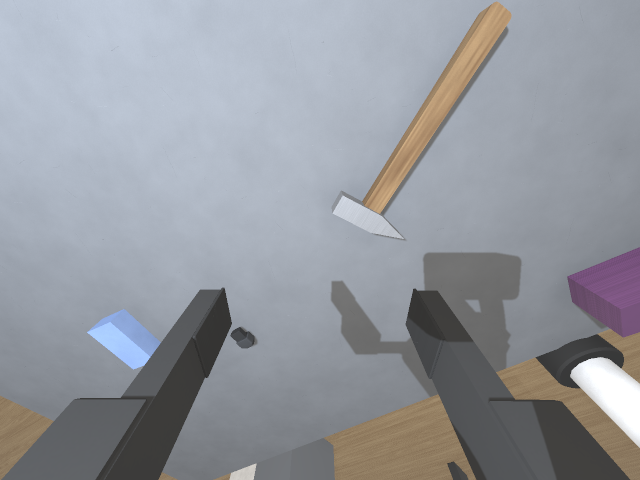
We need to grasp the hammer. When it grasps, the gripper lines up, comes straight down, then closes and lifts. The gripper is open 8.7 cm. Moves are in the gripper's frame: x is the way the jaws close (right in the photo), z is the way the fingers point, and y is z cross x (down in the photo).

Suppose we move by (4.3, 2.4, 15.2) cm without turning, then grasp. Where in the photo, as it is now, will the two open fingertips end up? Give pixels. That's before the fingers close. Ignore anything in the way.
(318, 228) and (397, 229)

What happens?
A finger hits the hammer on the way in.
